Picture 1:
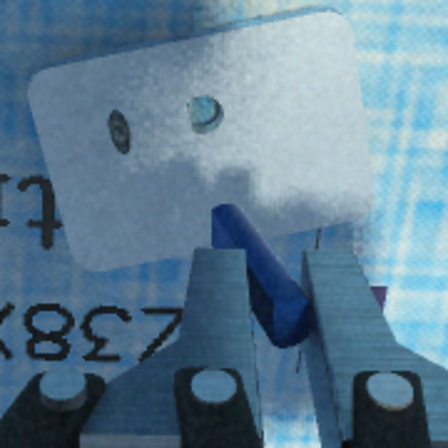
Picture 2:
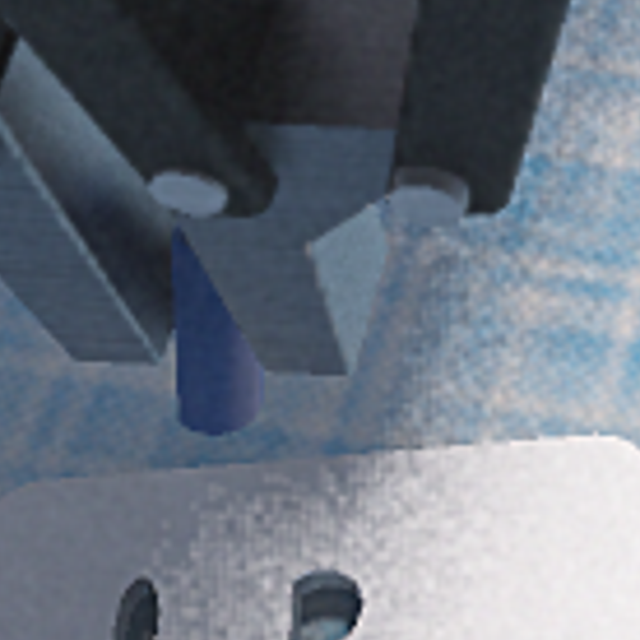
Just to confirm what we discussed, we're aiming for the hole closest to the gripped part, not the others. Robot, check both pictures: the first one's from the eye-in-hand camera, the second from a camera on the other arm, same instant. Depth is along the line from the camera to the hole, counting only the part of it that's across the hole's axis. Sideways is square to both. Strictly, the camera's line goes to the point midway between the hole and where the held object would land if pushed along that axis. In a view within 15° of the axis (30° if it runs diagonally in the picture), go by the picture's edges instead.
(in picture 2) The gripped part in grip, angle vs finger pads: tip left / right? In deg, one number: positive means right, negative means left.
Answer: -16
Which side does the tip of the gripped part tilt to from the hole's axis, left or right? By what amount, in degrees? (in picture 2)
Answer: 12° left
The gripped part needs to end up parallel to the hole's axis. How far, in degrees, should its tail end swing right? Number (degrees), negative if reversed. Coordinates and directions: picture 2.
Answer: -12
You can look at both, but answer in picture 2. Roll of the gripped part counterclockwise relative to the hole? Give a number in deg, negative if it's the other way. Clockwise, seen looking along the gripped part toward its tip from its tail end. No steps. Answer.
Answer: -12
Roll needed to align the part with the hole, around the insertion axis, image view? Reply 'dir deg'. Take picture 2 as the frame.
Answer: ccw 12
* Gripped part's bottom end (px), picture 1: (224, 225)
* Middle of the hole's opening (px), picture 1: (202, 115)
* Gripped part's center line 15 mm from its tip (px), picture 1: (260, 279)
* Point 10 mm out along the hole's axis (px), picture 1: (207, 139)
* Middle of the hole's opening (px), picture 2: (318, 608)
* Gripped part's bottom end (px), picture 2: (216, 395)
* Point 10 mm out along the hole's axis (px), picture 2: (294, 559)
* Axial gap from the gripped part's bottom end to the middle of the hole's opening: 38.4 mm
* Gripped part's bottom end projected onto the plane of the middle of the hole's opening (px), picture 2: (316, 609)
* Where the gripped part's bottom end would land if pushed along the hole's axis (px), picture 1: (201, 115)
